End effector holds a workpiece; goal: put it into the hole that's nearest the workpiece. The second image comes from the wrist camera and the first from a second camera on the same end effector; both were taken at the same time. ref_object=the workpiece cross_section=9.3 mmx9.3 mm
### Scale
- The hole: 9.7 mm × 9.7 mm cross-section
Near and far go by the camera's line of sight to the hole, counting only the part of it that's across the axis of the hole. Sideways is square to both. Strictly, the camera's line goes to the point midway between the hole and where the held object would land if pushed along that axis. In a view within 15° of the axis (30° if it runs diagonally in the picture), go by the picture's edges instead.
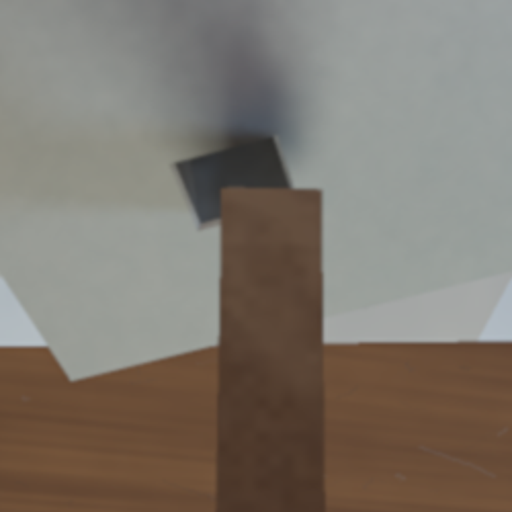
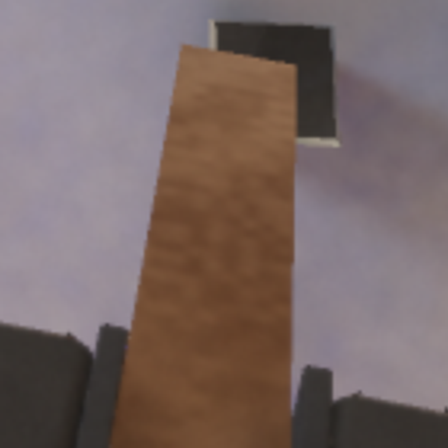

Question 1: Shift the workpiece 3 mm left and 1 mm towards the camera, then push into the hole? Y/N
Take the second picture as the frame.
No. That move goes the wrong way. Tilt the workpiece's tail end 8 degrees left and 4 degrees away from the camera, pivoting on its tip. Roll it 12 degrees counterclockwise, as seen from its tail end. Shift the workpiece 3 mm right and 1 mm towards the camera. Then guide it straight in.
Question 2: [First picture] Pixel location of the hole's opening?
[236, 184]
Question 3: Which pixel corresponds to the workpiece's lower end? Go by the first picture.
[271, 215]
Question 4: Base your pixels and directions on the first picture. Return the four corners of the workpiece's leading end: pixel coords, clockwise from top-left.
[227, 187], [315, 188], [312, 240], [229, 240]
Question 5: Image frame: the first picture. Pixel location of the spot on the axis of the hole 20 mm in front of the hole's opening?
[266, 360]
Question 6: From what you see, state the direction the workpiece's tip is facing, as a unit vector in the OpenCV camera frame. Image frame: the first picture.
[0.00, -0.94, 0.33]
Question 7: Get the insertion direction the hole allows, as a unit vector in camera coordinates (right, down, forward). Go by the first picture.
[-0.15, -0.92, 0.37]
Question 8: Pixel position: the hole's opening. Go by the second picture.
[274, 82]
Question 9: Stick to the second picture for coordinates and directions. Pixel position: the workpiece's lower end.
[229, 105]
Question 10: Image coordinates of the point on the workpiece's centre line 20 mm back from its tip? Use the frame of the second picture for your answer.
[216, 236]
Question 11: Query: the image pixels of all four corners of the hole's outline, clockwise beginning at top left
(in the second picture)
[213, 24], [330, 29], [335, 141], [219, 134]
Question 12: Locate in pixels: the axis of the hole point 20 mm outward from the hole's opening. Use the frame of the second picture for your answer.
[225, 206]
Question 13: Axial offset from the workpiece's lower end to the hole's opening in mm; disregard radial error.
4 mm
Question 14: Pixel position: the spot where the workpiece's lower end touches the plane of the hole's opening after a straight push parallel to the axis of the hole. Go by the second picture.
[240, 81]
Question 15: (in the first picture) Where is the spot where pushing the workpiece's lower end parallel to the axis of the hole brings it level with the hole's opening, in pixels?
[264, 177]
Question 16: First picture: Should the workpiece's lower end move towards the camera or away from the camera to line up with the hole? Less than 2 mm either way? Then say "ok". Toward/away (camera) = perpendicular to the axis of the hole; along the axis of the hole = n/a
ok
